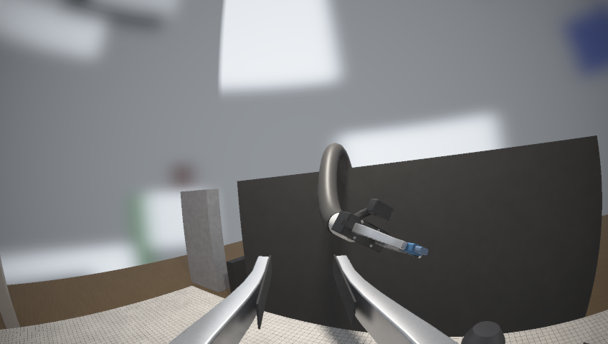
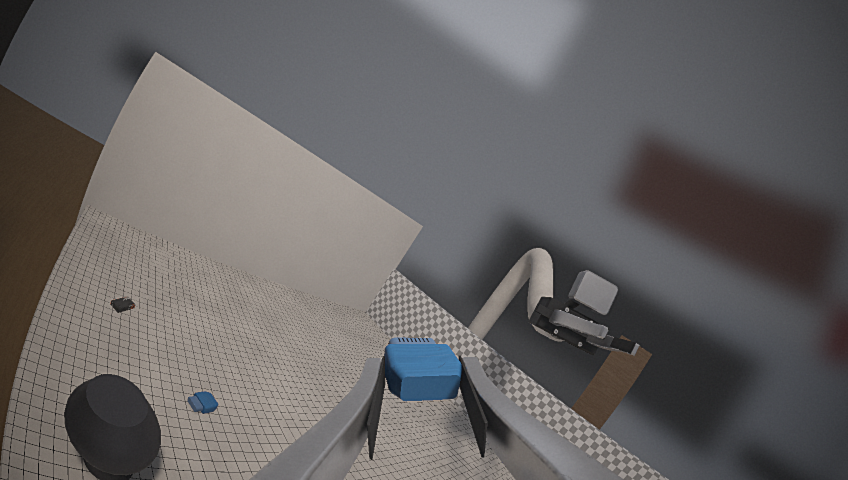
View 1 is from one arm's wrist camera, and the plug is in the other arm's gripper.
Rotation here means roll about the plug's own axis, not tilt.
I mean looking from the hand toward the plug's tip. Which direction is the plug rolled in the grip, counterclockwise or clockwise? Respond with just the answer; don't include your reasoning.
clockwise

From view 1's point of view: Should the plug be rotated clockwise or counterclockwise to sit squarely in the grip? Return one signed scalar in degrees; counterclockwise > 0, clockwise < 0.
-6
